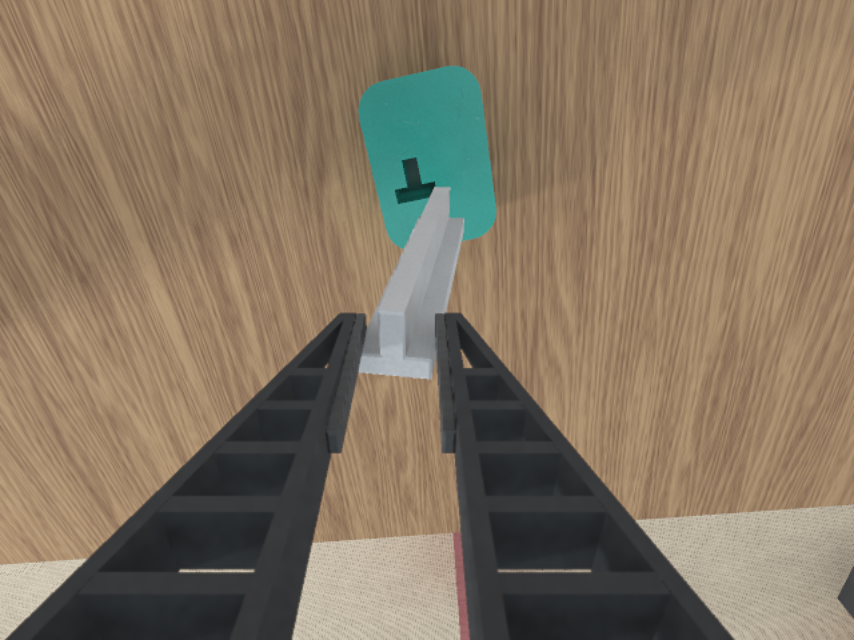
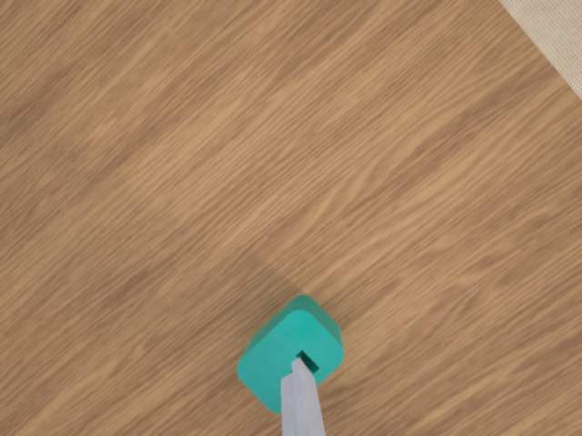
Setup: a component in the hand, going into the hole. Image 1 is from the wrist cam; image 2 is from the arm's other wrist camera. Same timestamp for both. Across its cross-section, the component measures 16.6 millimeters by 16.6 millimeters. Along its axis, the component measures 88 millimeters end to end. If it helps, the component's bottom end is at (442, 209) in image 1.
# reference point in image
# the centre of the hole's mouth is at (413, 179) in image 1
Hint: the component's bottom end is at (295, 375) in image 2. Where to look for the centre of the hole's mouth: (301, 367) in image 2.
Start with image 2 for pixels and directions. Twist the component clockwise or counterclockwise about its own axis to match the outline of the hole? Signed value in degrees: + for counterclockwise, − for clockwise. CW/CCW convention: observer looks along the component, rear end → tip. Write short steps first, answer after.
Across its tip, its midline runs from (284, 382) to (306, 367)
Matched to the hole, that would run from (285, 383) to (304, 366)
So it's rolled about 12° clockwise
So: +12

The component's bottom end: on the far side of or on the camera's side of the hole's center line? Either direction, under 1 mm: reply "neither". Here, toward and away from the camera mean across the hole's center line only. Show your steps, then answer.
Tip at (295, 375), hole at (301, 367)
Gap along the axis ≈ 30.1 mm
Pushed straight in, it lands at (299, 350)
Its miss has a component of 16.0 px towards the camera
Scale that way ≈ 1.42 px/mm
Offset = 16.0 / 1.42 = 11.3 mm
So: Camera's side

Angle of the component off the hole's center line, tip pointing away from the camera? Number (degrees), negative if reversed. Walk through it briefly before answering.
If it were straight, the component would be seen about 30° from end-on
It's seen about 35° from end-on
Its rear end leans 35 - 30 = 5° away from the camera, so its tip points towards the camera
So: -5

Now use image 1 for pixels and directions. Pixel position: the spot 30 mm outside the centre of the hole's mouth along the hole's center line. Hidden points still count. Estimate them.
(412, 196)

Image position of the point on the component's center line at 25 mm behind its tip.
(432, 234)

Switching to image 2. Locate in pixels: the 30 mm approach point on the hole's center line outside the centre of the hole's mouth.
(298, 394)

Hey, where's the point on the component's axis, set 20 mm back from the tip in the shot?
(297, 399)

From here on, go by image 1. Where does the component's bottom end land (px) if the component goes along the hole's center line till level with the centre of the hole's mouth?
(439, 191)

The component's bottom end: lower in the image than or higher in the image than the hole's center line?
Lower
